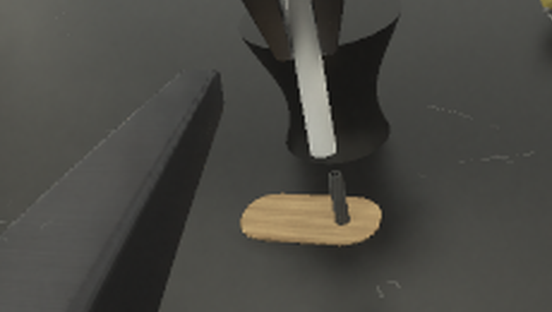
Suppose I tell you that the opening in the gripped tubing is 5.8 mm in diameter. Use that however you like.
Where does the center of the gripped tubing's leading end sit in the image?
(323, 152)

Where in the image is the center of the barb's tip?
(334, 174)

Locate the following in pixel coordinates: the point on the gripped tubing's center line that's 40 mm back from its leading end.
(304, 35)

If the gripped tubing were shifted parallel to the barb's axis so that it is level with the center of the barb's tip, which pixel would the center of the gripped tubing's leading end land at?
(326, 166)

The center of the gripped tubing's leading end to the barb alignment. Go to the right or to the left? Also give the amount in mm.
right, 2.3 mm

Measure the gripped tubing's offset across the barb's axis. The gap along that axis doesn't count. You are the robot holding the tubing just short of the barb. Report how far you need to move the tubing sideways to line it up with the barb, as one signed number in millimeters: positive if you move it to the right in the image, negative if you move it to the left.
+2.3 mm

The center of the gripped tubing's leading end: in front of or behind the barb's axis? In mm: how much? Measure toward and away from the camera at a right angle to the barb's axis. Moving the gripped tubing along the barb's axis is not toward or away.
behind, 5.6 mm

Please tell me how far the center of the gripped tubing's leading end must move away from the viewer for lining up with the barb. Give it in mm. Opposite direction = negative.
-5.6

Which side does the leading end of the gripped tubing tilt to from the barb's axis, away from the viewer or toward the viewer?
toward

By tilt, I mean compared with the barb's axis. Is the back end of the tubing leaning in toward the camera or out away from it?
away
